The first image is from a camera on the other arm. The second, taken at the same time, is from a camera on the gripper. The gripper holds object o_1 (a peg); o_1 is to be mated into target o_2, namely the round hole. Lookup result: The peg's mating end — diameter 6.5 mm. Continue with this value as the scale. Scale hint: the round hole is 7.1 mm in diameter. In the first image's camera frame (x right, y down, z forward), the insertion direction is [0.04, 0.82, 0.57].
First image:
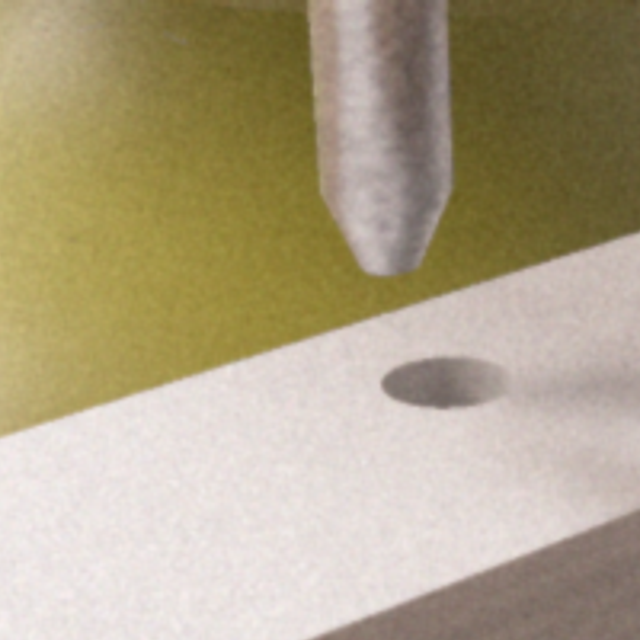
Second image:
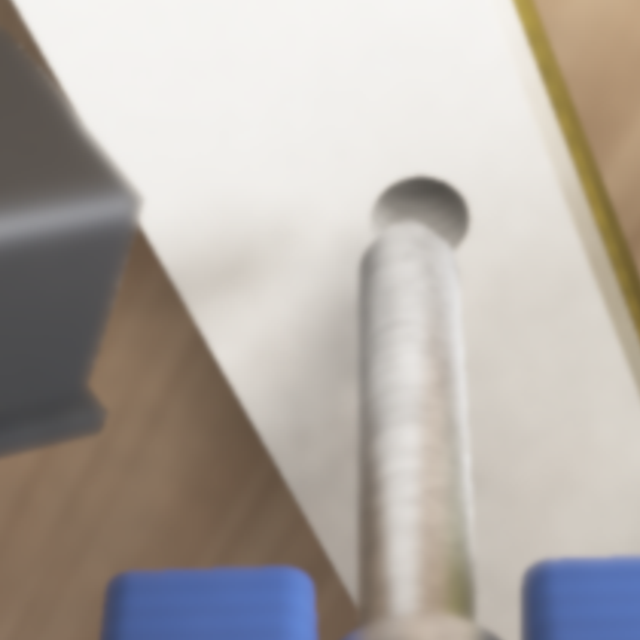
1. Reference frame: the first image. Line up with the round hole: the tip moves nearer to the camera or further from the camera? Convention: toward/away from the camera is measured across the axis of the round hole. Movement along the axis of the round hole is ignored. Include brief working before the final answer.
The first image: tip at (390, 263), round hole at (447, 382)
The second image: tip at (407, 239), round hole at (420, 220)
Let g be the gap along the axis, d the offset away from the first image's camera, and s the offset to the right in the first image
s ≈ -2.7 mm
In the first image it looks 5.9 mm out along the axis: 0.93 g + 0.38 d = 5.9
In the second image it looks -0.9 mm across the axis (right is positive): 0.94 d - 0.34 s = -0.9
Solving: g = 7.1 mm, d = -1.9 mm
Final answer: Further
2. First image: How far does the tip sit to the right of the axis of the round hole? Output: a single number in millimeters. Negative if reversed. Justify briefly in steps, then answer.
Tip at (390, 263), round hole at (447, 382)
Gap along the axis ≈ 7.1 mm
Pushed straight in, it lands at (395, 398)
Its miss has a component of 52.9 px to the left
Scale that way ≈ 19.26 px/mm
Offset = 52.9 / 19.26 = 2.7 mm
Final answer: -2.7
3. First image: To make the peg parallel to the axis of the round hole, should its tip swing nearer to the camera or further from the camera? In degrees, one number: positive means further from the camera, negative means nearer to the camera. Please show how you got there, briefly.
If it were straight, the peg would be seen about 70° from end-on
It's seen about 69° from end-on
Its tail end leans 70 - 69 = 1° nearer to the camera, so its tip points further from the camera
Final answer: -1
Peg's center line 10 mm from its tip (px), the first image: (380, 61)
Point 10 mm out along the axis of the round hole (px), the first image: (443, 192)
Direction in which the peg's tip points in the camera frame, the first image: [0.05, 0.81, 0.59]
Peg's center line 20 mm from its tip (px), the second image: (412, 423)
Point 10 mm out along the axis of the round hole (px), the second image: (425, 305)
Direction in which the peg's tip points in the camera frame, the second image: [-0.01, -0.75, 0.66]
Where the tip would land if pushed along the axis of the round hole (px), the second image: (404, 180)
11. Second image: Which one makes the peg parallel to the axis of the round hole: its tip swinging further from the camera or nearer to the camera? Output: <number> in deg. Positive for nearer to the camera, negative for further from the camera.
+1
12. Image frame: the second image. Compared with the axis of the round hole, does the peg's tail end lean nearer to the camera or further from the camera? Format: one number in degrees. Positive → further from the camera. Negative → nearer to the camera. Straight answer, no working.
-1
